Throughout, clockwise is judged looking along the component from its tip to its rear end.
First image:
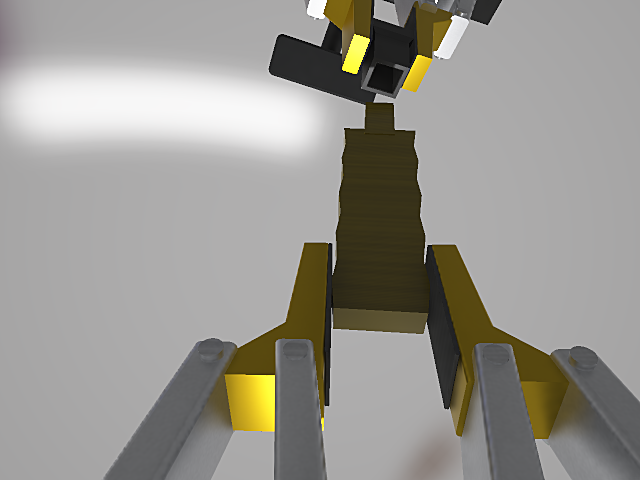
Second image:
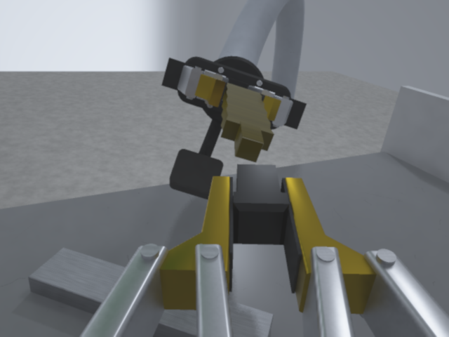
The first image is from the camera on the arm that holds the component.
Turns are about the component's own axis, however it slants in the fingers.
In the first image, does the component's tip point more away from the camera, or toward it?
Away
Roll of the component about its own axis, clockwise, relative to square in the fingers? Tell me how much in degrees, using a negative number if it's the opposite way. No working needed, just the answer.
-0.2
